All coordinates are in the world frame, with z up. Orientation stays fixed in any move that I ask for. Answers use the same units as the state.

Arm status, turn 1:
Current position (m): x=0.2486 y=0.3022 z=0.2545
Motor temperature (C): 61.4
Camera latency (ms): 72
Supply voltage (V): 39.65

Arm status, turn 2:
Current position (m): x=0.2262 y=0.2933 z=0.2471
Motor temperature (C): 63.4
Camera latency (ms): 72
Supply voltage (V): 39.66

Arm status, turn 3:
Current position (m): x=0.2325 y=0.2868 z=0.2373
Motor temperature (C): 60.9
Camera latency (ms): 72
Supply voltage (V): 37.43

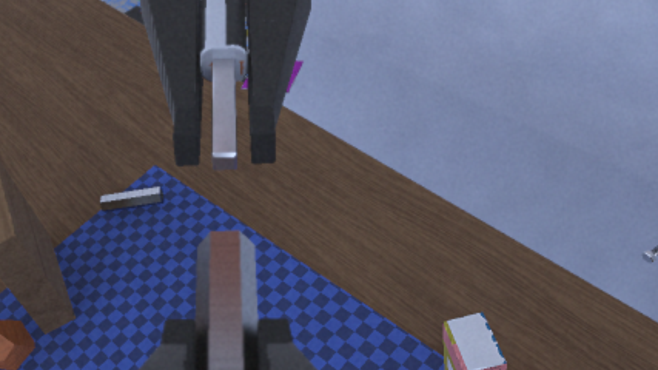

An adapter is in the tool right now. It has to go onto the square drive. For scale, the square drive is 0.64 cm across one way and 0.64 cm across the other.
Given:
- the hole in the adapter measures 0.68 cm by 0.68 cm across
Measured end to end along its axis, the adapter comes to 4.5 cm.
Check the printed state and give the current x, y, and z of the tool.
x=0.2325 y=0.2868 z=0.2373
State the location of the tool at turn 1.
x=0.2486 y=0.3022 z=0.2545
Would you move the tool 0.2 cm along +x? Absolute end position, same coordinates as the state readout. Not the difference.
x=0.2345 y=0.2868 z=0.2373
